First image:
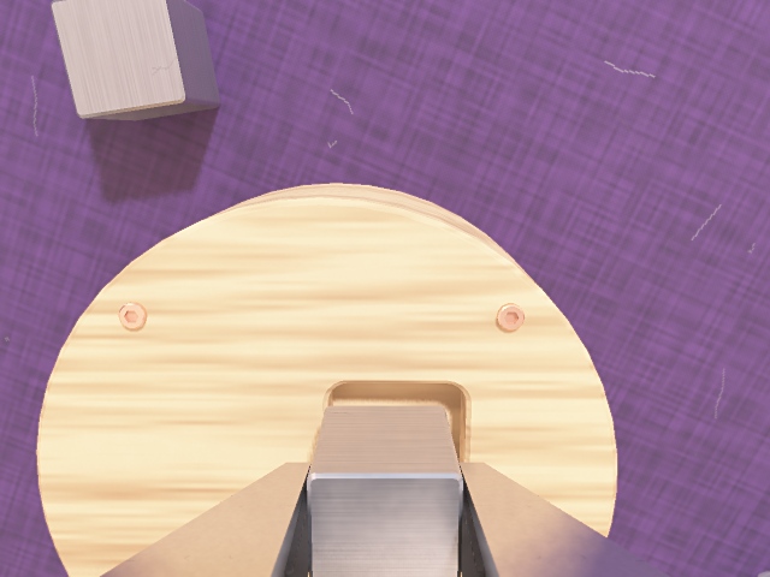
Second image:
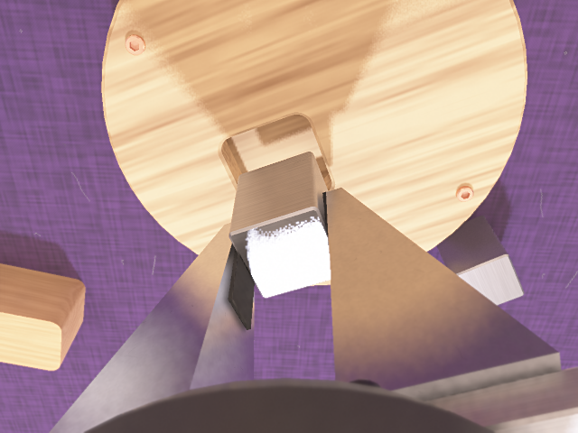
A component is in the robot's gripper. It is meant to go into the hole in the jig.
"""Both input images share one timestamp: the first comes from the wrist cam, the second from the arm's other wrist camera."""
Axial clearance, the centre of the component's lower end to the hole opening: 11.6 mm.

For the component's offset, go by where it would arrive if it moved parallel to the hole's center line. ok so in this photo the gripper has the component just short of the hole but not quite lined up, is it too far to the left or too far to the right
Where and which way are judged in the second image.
too far to the right
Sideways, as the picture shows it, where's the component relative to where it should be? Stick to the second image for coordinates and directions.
Too far right
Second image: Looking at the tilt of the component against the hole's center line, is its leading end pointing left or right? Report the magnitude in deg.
0°
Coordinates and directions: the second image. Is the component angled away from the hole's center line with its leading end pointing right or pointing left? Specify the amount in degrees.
0°
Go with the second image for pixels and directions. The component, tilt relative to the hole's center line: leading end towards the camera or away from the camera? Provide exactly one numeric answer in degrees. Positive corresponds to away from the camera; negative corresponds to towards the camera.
-3
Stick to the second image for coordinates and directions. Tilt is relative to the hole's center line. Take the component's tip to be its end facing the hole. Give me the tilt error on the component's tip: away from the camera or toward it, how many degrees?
Toward the camera, 3°
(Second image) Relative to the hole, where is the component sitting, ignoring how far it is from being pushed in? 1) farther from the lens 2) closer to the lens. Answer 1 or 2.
1
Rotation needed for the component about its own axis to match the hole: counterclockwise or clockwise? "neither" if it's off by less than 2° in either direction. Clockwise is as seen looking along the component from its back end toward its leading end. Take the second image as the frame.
neither
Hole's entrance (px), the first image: [396, 449]
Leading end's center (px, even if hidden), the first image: [385, 461]
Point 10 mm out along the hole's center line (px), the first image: [397, 474]
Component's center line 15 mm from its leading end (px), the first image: [385, 501]
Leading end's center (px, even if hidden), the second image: [288, 194]
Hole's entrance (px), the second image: [277, 168]
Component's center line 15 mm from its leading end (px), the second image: [288, 224]
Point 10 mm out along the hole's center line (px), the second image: [276, 183]
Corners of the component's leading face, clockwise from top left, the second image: [239, 175], [310, 151], [334, 211], [268, 232]
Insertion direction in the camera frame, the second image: [0.01, -0.52, 0.85]
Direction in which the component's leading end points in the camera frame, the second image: [0.00, -0.56, 0.83]
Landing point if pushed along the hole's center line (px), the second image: [288, 175]
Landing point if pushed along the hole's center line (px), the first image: [385, 433]
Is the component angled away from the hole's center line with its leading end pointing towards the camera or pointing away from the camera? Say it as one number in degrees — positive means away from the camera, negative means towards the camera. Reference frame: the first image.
3
